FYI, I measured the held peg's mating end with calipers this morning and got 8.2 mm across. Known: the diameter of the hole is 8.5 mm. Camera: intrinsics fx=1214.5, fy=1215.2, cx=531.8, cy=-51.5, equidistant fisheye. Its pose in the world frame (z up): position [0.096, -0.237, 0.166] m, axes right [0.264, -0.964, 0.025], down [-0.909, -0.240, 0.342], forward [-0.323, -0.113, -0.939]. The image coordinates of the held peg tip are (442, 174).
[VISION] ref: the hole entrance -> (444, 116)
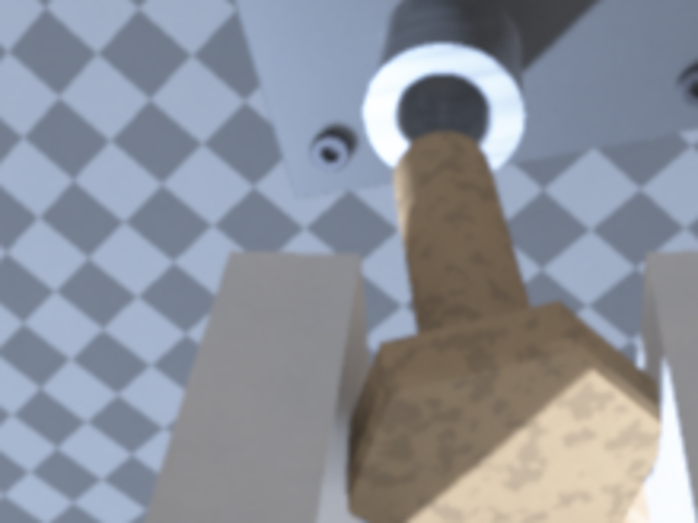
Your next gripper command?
Tilt the held peg's tail end 9° left, pivoting on its tip. Shift the held peg 0.8 mm toward the camera. Then guide it straight in.
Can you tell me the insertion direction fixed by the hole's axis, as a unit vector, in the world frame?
[0.00, 0.00, -1.00]
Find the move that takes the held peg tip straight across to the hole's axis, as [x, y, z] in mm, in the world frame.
[0.7, 0.3, 0.0]
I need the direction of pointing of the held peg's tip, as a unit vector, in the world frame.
[0.00, 0.16, -0.99]
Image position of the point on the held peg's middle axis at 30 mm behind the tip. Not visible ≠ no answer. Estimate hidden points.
(497, 425)
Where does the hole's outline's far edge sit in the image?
(440, 157)
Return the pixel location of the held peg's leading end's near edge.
(445, 132)
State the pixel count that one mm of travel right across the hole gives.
11.2
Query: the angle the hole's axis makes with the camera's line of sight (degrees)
28°
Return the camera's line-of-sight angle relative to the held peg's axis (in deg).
33°
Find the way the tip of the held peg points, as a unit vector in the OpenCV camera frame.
[-0.18, -0.37, 0.91]
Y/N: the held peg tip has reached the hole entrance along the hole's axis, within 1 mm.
no
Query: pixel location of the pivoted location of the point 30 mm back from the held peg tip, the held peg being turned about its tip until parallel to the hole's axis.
(423, 415)
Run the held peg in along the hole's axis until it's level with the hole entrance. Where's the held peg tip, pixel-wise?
(446, 124)
